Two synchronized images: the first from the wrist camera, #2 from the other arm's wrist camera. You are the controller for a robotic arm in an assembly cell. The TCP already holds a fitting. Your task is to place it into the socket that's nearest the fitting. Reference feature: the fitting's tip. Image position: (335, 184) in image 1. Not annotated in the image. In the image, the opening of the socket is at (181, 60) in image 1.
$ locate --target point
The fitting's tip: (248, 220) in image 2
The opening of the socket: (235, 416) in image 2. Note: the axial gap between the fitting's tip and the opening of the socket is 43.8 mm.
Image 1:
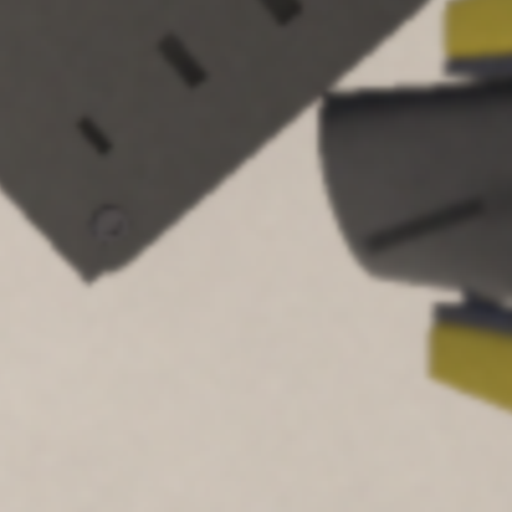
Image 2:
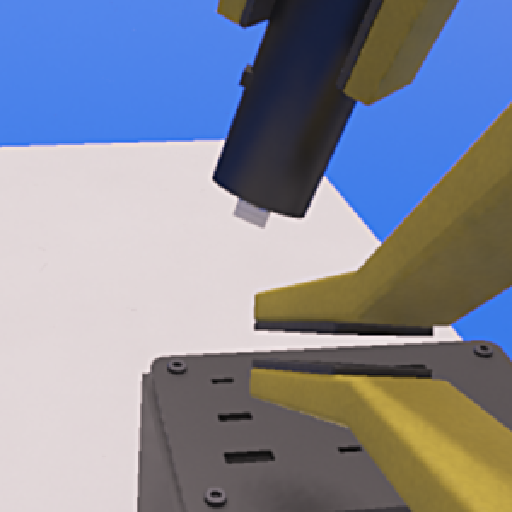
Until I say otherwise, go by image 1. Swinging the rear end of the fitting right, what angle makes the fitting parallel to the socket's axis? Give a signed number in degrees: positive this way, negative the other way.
-2.5
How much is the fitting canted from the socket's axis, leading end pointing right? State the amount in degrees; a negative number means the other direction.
-2.5
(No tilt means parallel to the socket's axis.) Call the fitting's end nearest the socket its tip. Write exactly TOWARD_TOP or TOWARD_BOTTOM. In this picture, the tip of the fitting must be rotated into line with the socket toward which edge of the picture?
TOWARD_TOP
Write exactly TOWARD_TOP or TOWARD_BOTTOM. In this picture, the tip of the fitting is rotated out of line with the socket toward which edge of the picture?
TOWARD_BOTTOM
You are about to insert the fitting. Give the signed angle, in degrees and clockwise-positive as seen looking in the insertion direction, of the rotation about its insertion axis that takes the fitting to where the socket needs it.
-25.8°
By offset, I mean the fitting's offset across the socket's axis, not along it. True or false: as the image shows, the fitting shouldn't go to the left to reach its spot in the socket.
False
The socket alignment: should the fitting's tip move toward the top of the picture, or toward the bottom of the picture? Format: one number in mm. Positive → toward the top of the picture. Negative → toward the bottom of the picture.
0.9
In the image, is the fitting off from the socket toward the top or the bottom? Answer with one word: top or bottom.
bottom
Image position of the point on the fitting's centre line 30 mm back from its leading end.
(487, 191)
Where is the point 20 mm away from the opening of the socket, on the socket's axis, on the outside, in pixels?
(240, 108)
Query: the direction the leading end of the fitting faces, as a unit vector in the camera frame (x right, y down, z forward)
[-0.38, -0.04, 0.92]
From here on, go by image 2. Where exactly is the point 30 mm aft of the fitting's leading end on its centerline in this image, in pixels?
(311, 67)
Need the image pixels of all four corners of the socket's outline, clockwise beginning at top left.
(216, 414), (250, 412), (253, 419), (219, 421)
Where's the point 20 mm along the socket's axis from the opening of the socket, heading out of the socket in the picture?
(243, 333)
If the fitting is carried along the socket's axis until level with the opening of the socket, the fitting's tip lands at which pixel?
(228, 418)
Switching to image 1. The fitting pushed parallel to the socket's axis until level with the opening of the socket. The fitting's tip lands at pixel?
(191, 67)
